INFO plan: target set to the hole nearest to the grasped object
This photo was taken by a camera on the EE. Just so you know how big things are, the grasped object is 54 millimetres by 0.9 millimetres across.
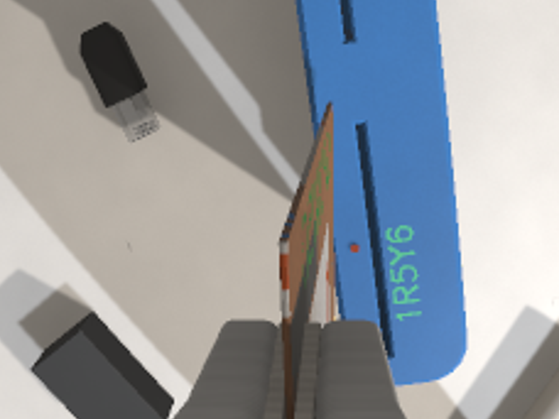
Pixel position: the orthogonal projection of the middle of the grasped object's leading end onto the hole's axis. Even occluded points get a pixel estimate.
(375, 255)
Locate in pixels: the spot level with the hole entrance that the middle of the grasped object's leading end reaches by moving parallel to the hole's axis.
(332, 218)
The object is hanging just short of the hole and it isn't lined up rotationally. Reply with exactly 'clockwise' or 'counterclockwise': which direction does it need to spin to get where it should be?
counterclockwise
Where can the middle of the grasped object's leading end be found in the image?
(331, 228)
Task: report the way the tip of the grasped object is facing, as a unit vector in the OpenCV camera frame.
[0.02, -0.35, 0.94]
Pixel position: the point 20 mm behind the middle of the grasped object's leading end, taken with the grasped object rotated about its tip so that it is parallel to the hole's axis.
(330, 260)
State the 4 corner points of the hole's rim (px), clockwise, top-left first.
(355, 126), (364, 125), (391, 353), (383, 354)
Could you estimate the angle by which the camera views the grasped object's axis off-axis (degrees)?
18.6
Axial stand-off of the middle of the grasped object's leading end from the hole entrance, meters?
0.0067 m
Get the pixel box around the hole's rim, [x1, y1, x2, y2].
[355, 125, 391, 354]
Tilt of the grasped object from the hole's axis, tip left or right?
Right
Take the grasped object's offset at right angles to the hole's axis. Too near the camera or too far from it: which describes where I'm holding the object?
Too near the camera.
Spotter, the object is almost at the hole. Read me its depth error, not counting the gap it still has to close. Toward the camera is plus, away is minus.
+6.5 mm
